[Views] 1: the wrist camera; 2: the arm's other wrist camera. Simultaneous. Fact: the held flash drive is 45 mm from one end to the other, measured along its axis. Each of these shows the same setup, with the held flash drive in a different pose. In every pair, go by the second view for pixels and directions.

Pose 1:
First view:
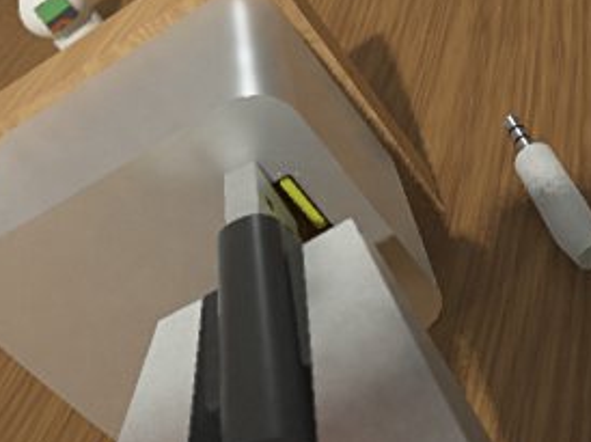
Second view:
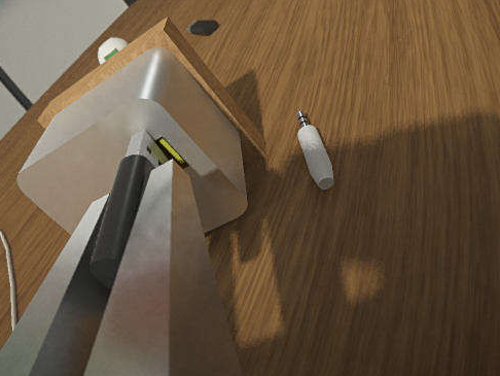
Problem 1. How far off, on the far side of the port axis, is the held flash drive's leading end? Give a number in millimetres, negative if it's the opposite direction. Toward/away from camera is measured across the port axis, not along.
-1.3

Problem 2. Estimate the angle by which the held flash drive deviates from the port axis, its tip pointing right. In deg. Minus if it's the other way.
0

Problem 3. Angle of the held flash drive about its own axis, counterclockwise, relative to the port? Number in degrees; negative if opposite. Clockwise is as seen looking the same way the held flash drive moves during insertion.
-5

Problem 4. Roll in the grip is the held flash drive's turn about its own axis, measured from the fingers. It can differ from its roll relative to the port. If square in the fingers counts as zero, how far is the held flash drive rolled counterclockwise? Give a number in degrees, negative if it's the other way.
-5

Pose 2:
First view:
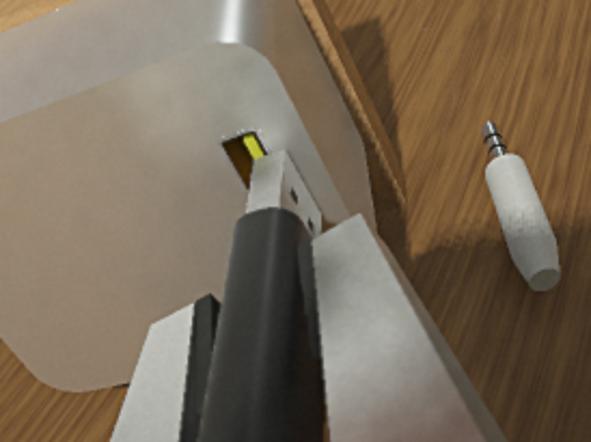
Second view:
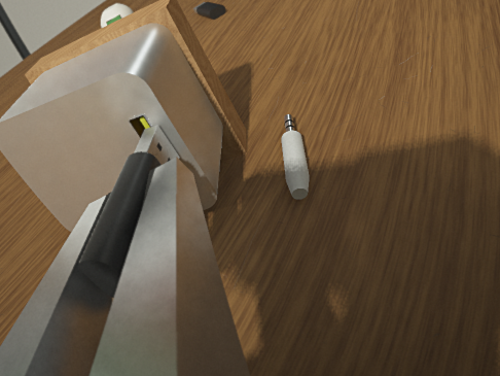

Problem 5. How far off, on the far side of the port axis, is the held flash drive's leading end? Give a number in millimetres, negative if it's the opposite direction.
0.8

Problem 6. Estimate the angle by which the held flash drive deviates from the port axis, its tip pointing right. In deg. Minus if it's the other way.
3

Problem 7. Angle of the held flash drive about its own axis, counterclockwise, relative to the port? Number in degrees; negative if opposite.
1

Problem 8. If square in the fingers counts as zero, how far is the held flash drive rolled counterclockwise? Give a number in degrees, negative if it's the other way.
-9

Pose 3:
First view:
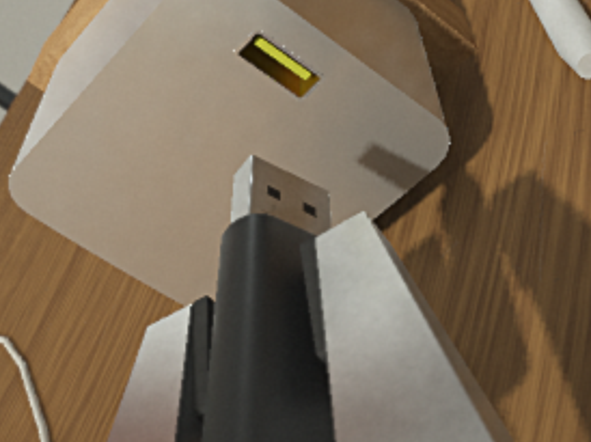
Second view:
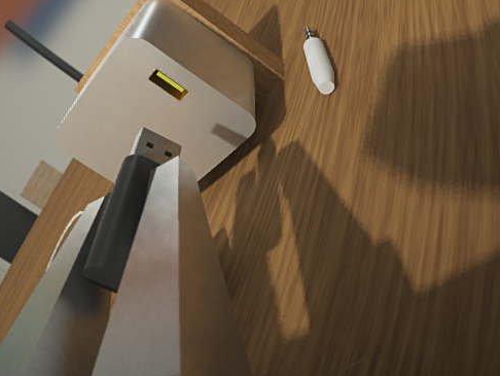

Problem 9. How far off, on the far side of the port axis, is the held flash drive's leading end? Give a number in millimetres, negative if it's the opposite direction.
4.8

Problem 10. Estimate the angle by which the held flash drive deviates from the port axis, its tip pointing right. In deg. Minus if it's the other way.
0

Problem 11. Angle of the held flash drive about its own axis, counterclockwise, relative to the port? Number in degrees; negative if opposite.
8

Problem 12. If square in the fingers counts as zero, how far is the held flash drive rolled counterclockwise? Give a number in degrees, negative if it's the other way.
24

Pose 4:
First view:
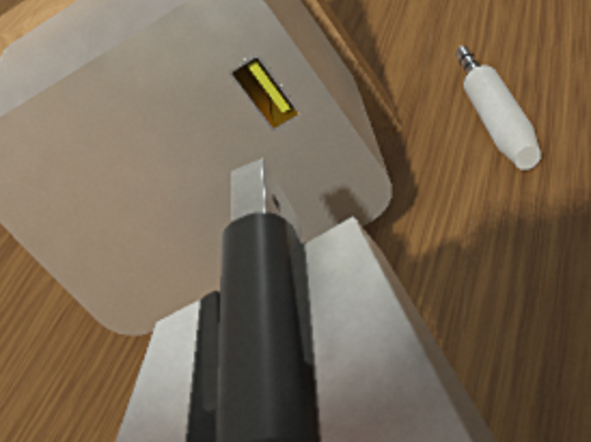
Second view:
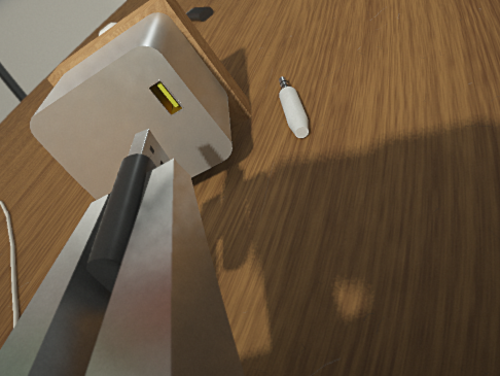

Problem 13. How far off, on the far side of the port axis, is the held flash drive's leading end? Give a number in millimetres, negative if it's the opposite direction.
2.6

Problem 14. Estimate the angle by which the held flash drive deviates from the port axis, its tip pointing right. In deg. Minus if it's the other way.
2

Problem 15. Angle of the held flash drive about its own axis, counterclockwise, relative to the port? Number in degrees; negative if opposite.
-7

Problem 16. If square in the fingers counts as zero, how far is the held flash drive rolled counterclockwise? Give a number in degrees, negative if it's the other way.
-9

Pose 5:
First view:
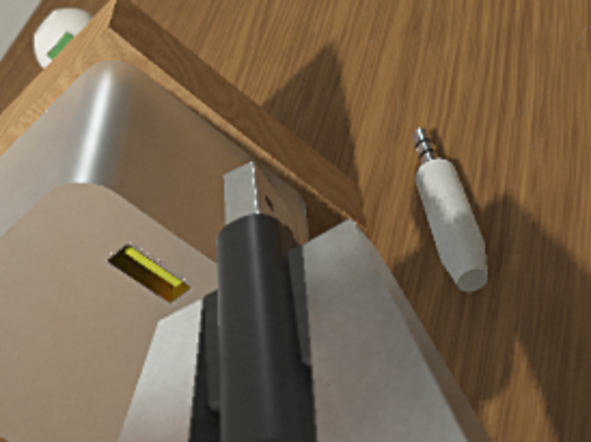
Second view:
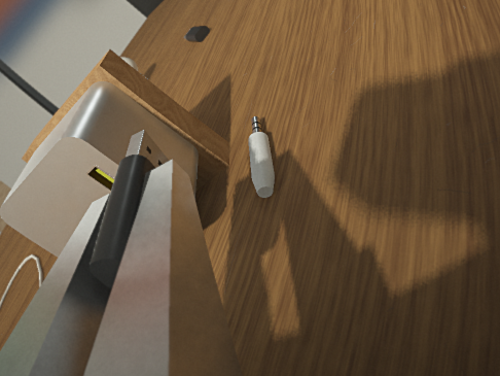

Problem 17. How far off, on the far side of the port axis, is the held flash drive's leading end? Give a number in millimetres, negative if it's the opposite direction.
-20.4

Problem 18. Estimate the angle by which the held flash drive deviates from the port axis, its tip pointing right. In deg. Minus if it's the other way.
-1

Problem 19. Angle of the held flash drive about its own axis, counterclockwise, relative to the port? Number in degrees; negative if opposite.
-17

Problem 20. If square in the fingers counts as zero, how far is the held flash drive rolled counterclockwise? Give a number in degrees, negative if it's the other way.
-5

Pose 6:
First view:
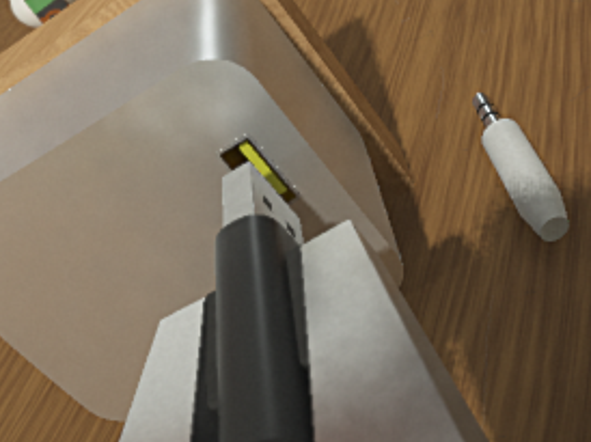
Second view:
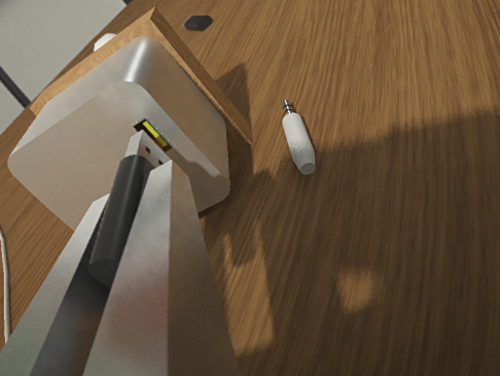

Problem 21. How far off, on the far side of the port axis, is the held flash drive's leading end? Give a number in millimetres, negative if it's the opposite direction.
0.0

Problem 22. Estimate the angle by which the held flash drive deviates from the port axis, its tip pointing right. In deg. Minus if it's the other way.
0

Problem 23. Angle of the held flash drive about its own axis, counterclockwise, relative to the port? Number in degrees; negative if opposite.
0

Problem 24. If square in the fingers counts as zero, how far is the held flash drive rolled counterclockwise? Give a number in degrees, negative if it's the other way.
0
